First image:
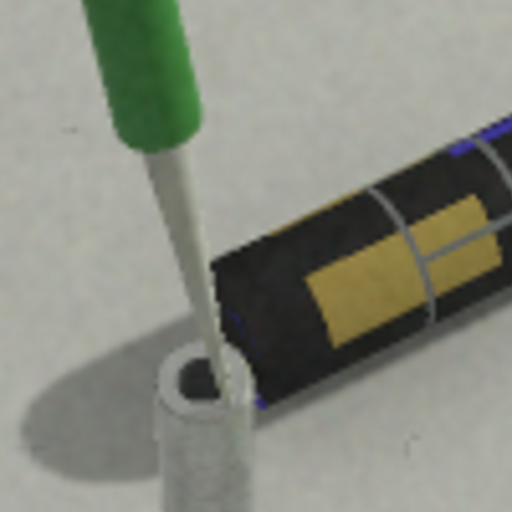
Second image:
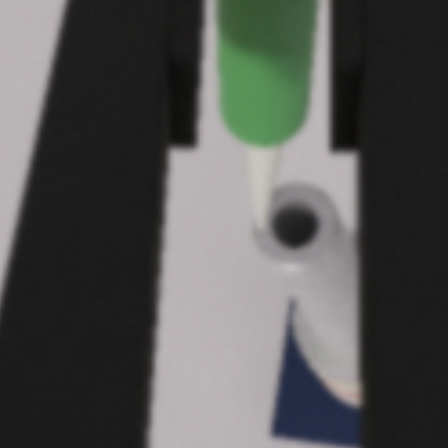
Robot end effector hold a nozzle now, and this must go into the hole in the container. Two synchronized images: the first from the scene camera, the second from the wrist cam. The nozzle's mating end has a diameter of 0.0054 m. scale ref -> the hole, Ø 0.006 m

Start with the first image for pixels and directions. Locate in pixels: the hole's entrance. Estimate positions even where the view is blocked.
(203, 380)

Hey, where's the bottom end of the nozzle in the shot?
(228, 403)

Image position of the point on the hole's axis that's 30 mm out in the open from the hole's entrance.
(194, 219)

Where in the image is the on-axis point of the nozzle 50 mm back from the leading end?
(149, 84)

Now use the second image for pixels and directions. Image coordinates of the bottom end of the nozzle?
(260, 224)

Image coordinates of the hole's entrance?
(295, 224)

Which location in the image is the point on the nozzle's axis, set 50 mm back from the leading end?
(264, 86)

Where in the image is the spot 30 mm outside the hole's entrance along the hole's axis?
(252, 154)

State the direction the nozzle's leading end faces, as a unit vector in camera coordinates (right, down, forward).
[-0.01, 0.47, 0.88]

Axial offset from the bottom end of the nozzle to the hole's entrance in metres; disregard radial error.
0.0002 m

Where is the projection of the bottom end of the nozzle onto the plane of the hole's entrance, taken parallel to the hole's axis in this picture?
(261, 225)

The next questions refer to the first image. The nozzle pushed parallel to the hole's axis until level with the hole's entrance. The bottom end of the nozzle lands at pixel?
(228, 404)

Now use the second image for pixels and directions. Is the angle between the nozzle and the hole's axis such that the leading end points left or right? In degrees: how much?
left, 10°

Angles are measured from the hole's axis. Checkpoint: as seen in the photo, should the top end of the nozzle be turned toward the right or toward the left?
left

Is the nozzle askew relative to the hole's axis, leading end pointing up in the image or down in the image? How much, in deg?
down, 1°

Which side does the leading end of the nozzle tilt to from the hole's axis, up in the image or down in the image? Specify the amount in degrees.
down, 1°
